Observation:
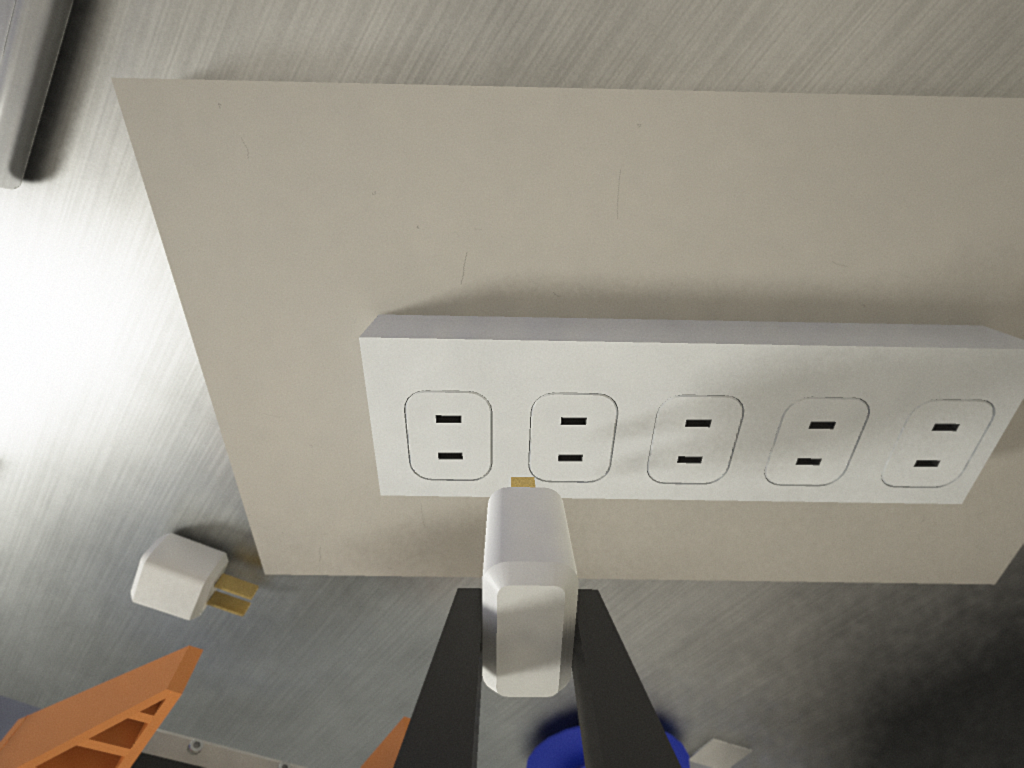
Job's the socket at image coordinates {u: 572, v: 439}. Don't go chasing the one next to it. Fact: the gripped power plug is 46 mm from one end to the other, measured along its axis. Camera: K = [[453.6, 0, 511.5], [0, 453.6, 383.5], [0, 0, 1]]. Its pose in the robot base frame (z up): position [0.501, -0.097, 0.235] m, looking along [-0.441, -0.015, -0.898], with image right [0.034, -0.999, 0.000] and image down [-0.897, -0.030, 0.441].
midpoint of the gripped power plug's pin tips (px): (522, 498)
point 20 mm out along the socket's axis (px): (581, 483)
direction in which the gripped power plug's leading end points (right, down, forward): [-0.01, -0.33, 0.94]
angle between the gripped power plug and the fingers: 0°
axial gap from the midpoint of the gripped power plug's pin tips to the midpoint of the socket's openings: 14 mm
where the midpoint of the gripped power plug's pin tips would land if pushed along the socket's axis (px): (521, 467)
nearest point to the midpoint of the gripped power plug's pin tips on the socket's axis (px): (578, 469)
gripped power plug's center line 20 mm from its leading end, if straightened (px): (523, 556)
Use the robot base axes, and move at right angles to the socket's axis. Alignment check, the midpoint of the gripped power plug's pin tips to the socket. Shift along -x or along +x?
+x
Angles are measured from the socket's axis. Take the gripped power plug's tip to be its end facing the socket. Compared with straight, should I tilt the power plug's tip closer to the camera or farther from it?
Closer to the camera.
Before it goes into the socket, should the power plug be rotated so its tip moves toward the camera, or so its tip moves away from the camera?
It should be rotated so its tip moves toward the camera.
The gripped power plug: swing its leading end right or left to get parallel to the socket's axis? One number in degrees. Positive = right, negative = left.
1
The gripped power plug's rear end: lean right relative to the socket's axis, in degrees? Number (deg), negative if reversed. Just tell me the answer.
1
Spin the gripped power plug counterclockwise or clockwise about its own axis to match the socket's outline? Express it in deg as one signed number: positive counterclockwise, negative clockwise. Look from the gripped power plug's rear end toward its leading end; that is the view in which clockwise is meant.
0
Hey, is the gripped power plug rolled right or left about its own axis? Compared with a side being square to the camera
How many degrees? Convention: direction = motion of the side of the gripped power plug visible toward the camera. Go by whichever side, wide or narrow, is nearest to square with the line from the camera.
4° right
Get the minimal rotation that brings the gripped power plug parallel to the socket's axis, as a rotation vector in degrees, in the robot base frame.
[0, -7, 0]
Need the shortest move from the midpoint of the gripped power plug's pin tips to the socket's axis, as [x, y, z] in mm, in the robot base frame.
[10.5, -14.4, 0.0]
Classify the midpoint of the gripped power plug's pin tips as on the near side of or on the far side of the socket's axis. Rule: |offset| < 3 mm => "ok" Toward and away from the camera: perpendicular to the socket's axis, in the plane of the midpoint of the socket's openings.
far side
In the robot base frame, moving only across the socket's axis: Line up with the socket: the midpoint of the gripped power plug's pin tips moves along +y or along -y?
-y
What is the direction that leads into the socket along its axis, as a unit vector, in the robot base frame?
[0.00, 0.00, -1.00]
